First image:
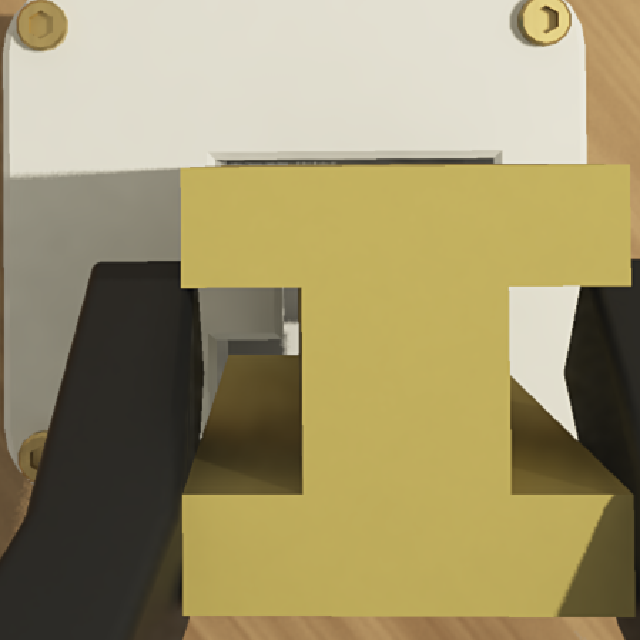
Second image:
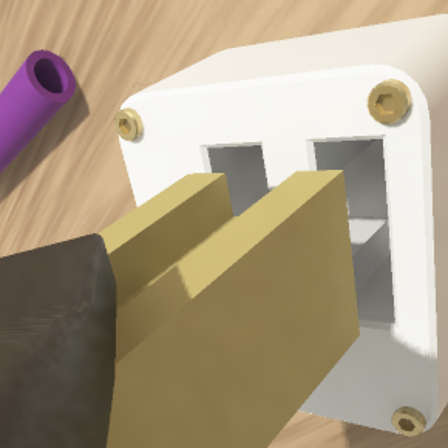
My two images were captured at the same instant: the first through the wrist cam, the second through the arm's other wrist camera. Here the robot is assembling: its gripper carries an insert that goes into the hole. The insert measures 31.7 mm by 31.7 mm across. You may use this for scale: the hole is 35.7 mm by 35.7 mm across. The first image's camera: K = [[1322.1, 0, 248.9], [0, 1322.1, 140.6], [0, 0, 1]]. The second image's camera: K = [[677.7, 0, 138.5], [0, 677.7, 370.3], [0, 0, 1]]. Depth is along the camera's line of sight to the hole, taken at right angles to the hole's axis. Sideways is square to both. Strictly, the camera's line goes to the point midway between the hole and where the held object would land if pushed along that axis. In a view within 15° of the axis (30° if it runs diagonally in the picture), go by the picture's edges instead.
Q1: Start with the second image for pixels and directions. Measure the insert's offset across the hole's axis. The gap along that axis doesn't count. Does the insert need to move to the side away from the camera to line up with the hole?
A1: No

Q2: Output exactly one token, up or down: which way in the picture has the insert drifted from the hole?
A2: up
